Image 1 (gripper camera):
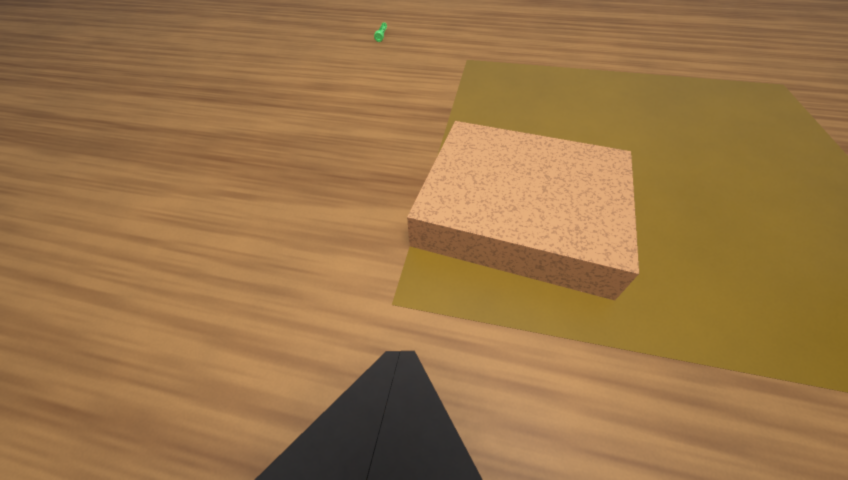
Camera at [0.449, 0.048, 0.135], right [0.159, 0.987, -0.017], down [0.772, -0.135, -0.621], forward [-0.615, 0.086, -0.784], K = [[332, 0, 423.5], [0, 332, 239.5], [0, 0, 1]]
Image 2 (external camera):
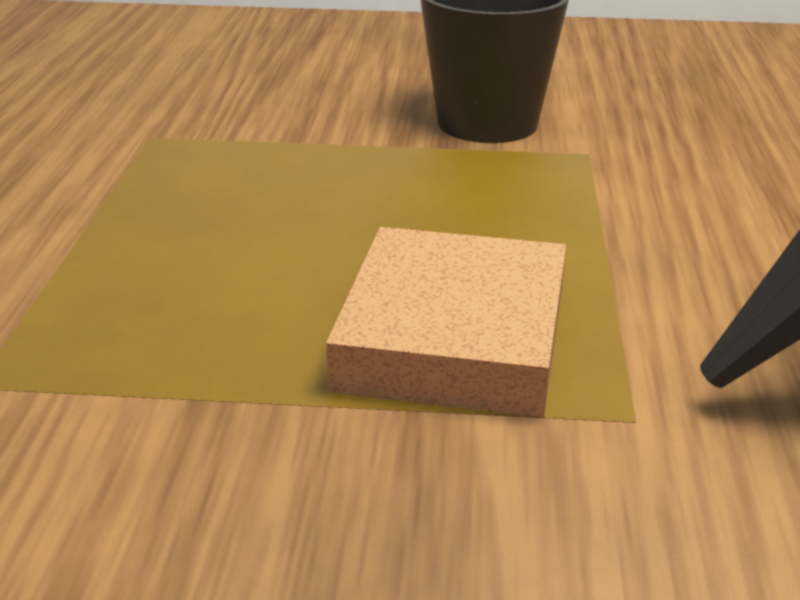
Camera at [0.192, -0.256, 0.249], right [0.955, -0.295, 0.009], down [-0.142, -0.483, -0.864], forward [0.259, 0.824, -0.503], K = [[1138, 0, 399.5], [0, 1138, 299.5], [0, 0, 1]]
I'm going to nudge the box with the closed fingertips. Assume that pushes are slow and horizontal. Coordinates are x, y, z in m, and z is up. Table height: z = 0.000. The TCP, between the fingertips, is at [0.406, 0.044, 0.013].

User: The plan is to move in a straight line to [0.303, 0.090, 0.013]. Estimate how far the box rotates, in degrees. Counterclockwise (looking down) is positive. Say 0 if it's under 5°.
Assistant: -38

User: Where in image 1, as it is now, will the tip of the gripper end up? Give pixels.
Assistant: [460, 165]

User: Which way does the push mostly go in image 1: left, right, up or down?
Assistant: up

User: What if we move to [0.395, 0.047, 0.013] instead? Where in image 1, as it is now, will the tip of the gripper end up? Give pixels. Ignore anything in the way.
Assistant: [405, 328]

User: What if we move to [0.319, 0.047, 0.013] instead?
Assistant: [387, 193]

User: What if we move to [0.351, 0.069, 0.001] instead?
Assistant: [438, 247]

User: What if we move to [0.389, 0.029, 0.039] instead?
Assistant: [345, 287]

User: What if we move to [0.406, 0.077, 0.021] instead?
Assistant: [490, 333]
